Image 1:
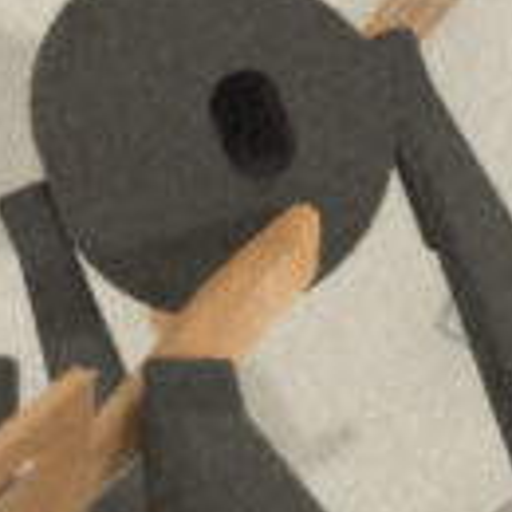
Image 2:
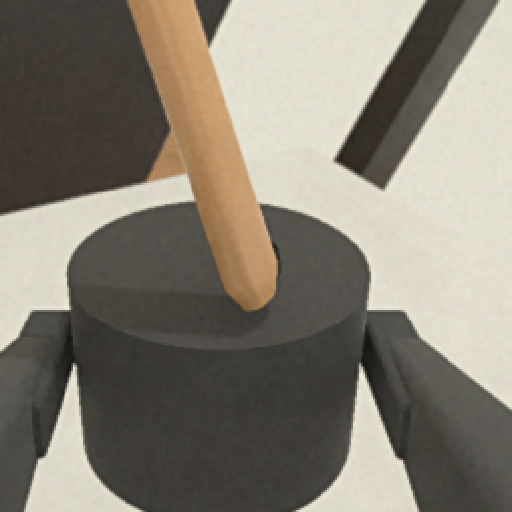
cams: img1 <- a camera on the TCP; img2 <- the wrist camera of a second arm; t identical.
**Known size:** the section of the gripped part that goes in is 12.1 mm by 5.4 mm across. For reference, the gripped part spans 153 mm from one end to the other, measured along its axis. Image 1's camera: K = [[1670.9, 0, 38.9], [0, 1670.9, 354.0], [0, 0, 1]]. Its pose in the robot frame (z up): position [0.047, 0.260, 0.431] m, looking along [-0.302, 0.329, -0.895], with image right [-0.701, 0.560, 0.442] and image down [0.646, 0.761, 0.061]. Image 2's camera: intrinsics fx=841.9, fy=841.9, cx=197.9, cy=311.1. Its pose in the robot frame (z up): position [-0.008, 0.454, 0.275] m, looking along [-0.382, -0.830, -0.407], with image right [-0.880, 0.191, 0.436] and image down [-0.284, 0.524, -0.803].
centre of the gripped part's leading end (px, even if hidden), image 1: [303, 240]
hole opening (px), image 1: [252, 126]
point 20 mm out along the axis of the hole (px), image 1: [283, 159]
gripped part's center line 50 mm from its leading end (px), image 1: [235, 312]
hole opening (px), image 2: [249, 258]
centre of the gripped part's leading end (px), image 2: [260, 300]
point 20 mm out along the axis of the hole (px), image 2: [252, 147]
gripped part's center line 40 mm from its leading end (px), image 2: [173, 36]
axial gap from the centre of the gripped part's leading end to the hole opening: 2.7 mm
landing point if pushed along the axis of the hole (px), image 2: [259, 316]
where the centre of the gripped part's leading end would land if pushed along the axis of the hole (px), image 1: [299, 235]

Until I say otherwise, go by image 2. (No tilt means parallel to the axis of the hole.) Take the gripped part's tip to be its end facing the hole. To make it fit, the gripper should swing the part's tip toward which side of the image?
Left

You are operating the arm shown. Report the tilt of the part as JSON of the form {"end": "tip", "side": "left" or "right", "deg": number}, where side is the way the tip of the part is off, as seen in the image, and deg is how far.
{"end": "tip", "side": "right", "deg": 19}

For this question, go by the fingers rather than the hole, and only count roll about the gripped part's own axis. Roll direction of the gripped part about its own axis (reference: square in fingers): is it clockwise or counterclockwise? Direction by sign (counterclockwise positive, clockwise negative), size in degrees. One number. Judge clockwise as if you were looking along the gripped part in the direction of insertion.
-1

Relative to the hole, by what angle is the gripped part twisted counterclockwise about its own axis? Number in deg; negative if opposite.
-24

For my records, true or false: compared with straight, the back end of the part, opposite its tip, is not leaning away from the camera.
False

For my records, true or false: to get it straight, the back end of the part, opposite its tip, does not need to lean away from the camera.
True

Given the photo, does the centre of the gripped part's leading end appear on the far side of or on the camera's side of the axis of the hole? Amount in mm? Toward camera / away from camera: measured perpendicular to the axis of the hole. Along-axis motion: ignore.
camera's side, 18.1 mm

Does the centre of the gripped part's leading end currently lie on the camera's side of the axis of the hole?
yes

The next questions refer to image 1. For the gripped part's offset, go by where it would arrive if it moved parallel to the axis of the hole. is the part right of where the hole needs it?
yes

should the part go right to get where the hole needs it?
no
